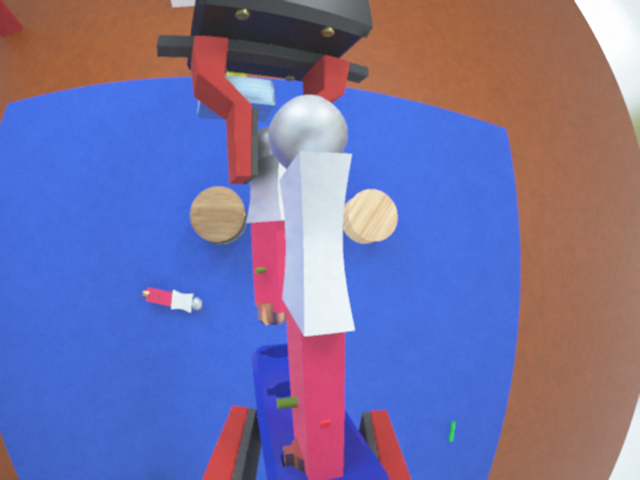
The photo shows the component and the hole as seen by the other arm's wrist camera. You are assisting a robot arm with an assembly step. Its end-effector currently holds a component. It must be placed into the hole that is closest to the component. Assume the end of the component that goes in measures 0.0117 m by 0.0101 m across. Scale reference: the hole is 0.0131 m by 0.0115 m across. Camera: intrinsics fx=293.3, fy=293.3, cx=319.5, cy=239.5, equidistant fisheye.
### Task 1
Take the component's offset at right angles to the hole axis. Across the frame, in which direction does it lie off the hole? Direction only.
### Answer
left
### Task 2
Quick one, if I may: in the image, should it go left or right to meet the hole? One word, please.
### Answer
right
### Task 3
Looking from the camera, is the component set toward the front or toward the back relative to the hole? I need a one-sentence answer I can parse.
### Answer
It is set toward the back.
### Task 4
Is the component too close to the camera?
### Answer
No.
